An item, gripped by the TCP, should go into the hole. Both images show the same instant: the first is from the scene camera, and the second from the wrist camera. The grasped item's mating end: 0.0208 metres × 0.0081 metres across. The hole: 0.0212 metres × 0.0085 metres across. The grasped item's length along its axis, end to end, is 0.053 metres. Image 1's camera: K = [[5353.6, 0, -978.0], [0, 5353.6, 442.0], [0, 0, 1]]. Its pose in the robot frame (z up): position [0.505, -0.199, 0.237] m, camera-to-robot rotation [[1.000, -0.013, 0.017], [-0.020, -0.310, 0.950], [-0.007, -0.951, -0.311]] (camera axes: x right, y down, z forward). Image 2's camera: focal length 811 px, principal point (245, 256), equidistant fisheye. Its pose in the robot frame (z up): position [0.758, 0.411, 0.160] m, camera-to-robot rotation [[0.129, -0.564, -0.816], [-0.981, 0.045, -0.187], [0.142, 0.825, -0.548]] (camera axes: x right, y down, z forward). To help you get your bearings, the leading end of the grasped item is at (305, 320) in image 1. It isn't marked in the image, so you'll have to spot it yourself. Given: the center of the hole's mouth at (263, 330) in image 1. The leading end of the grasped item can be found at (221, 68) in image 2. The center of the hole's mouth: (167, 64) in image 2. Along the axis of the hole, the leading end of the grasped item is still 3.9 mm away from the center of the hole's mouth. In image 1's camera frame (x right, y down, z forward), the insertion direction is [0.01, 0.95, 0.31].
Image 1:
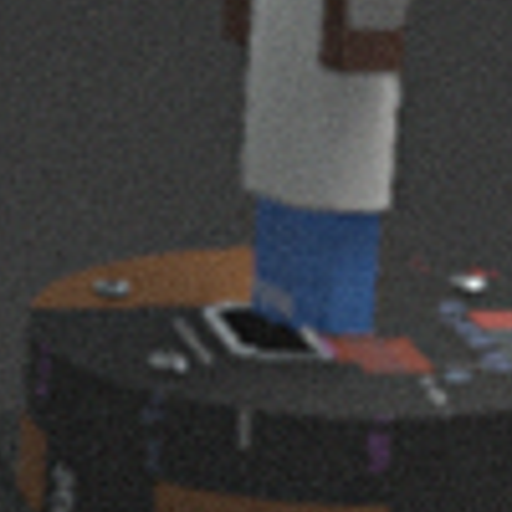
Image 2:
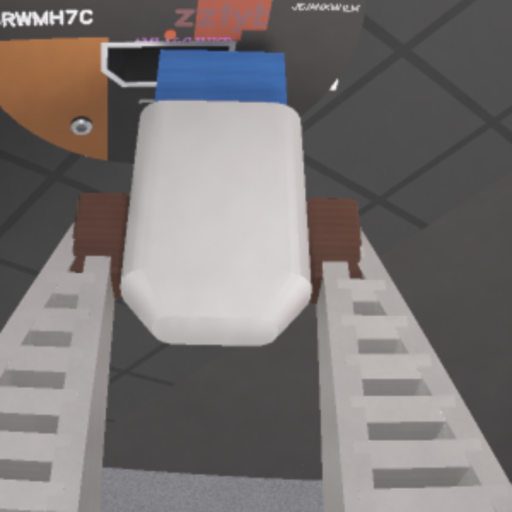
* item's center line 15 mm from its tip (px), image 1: (314, 190)
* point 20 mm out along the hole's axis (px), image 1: (274, 165)
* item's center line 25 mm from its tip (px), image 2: (218, 174)
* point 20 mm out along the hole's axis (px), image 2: (177, 148)
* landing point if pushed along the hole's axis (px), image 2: (219, 53)
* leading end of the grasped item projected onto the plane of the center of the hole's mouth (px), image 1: (303, 352)
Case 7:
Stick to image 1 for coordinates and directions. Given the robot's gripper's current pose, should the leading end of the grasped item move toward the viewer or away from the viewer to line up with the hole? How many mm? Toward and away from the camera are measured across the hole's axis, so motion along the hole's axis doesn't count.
8.0 mm away
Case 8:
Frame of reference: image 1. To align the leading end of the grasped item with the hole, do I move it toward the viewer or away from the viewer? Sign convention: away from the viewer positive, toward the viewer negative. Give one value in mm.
+8.0
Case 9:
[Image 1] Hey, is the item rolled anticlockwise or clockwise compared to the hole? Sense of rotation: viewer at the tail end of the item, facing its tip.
anticlockwise
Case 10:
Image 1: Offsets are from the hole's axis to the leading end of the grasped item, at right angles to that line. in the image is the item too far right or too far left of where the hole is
too far right
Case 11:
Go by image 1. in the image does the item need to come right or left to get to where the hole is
left
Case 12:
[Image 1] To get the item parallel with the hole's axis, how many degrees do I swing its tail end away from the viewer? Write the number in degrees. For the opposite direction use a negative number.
-8.7
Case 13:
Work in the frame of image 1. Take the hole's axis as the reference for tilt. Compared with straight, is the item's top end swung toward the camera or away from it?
The top end is swung away from the camera.
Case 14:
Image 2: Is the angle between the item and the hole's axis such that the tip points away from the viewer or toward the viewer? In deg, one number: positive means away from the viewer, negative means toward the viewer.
+3.8
